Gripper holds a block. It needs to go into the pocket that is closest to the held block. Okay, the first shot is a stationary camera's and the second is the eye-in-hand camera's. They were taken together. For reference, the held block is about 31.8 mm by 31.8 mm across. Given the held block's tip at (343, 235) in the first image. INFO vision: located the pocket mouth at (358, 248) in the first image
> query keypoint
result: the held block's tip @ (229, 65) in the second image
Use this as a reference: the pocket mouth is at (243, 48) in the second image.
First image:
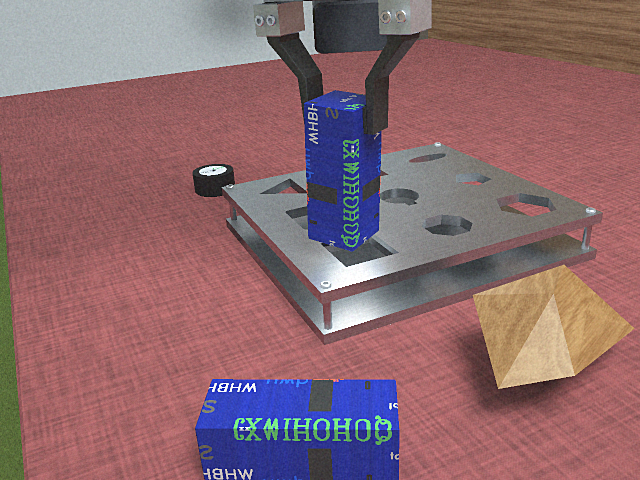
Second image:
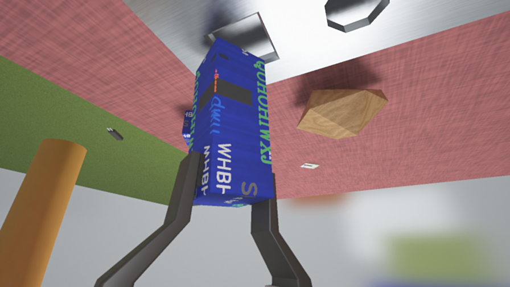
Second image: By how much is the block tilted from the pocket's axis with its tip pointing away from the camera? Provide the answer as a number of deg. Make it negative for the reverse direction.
-2

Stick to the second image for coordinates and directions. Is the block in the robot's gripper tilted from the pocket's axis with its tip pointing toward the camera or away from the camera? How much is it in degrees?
2 degrees toward

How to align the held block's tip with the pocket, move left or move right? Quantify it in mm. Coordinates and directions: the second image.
9 mm right

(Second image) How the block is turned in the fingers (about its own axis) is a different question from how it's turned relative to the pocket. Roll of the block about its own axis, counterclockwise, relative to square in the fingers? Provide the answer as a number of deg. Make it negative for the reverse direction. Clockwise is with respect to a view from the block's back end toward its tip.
0

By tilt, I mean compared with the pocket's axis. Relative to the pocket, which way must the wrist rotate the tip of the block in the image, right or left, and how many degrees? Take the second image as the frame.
Right, 2 degrees

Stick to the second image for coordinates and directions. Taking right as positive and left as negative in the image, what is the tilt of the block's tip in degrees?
-2°

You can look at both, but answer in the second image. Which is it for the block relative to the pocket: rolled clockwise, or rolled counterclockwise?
counterclockwise

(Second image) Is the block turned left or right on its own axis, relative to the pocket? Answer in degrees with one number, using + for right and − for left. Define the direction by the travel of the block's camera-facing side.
-31

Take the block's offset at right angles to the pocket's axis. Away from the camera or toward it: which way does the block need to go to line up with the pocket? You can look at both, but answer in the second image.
toward

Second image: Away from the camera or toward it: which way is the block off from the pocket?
away
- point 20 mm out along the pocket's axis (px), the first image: (358, 219)
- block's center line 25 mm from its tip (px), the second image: (228, 97)
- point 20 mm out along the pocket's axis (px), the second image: (243, 71)
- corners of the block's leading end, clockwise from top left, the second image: (218, 36), (263, 59), (238, 86), (197, 70)
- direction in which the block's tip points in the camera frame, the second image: [-0.03, -0.91, 0.41]
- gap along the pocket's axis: 11 mm
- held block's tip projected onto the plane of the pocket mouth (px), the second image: (230, 52)
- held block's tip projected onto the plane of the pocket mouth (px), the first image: (344, 251)
